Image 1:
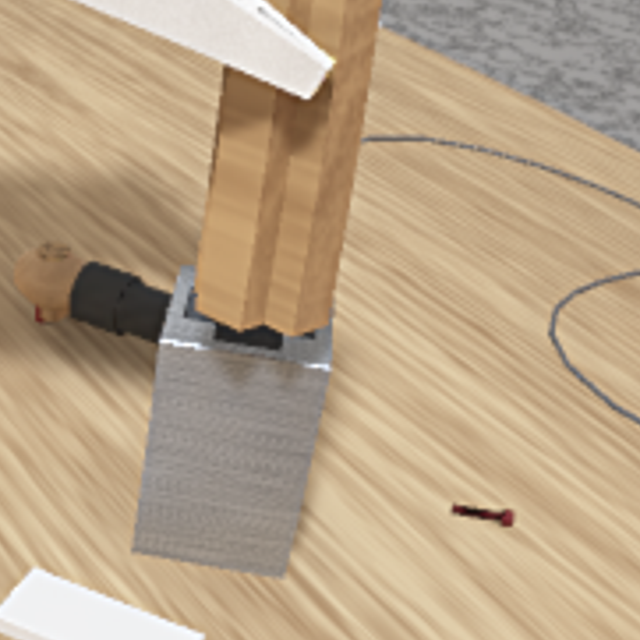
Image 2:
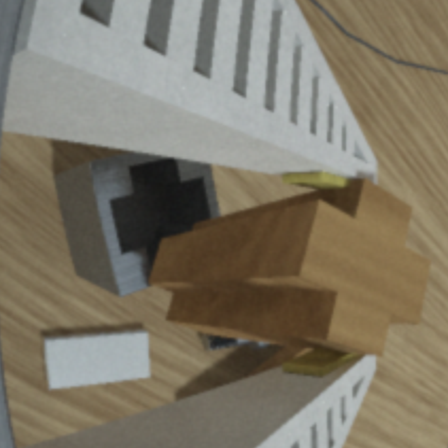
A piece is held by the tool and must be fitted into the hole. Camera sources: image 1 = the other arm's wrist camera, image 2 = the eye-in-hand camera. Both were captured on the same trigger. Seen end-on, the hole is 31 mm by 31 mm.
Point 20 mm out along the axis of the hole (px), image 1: (264, 234)
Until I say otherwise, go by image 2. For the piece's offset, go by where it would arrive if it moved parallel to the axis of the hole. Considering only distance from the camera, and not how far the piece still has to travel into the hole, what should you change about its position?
Move it closer to the camera
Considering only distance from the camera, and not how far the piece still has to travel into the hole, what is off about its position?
It is too far from the camera
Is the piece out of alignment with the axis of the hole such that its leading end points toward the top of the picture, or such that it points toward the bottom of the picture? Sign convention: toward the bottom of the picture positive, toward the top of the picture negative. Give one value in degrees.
7
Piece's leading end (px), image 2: (198, 278)
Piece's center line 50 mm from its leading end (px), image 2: (301, 272)
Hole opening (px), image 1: (252, 312)
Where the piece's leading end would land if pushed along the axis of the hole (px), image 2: (182, 274)
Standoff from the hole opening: 11.6 mm
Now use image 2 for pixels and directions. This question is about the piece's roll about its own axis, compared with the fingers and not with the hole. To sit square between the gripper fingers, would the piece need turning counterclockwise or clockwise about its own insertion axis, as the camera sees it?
Counterclockwise
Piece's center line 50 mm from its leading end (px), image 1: (295, 79)
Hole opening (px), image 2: (163, 213)
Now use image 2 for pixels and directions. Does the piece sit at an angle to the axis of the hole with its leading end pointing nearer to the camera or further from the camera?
Further
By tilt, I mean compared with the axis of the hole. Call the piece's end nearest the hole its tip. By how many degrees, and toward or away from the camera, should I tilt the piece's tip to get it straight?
3 degrees, toward the camera.
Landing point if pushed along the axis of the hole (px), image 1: (252, 354)
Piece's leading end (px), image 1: (260, 308)
